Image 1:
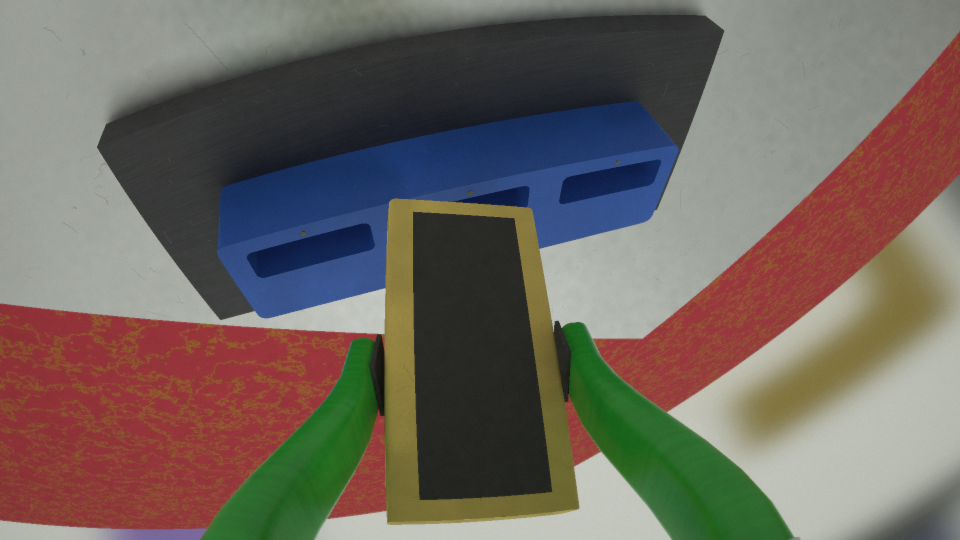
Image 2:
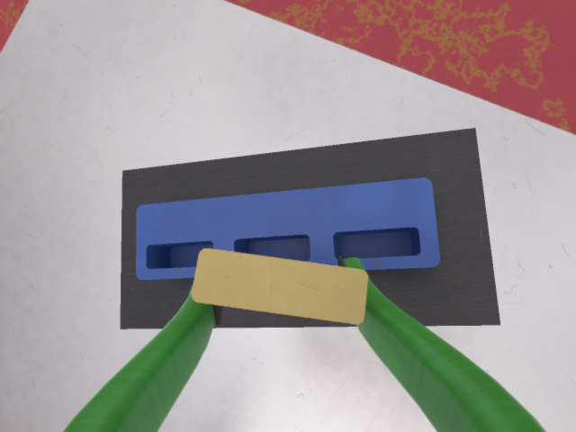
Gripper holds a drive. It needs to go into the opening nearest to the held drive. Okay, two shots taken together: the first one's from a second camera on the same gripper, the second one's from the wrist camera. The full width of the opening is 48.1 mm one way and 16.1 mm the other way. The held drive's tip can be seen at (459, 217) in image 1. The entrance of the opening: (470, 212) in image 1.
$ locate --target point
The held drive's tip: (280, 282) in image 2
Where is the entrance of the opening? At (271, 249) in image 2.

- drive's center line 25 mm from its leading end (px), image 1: (464, 282)
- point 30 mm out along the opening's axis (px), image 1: (495, 273)
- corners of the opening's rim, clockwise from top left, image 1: (406, 212), (530, 184), (526, 212), (411, 240)
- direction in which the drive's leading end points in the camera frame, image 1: [-0.08, -0.84, 0.53]
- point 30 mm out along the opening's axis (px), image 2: (256, 247)
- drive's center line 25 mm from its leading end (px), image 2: (280, 283)
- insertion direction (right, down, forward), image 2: [0.21, 0.11, 0.97]
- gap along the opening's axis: 18 mm
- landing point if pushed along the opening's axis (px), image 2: (287, 280)
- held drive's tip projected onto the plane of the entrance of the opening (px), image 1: (445, 181)

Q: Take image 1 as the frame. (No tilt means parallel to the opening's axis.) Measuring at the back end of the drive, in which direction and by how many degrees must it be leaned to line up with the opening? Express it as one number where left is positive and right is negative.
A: -13.5°

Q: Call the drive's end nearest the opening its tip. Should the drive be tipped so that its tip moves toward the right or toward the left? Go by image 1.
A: Its tip should move toward the left.

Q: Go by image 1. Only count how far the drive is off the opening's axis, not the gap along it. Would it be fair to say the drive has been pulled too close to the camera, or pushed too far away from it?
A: pulled

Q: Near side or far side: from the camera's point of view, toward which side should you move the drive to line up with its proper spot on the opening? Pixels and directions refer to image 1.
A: Far side

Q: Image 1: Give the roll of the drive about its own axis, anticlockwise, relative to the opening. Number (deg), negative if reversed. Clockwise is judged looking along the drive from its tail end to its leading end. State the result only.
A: -10.3

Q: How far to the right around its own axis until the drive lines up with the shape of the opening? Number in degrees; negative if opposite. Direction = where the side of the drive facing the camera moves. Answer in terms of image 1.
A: -10.3

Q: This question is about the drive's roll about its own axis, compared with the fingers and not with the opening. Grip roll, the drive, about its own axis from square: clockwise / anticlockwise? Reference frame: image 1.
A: clockwise
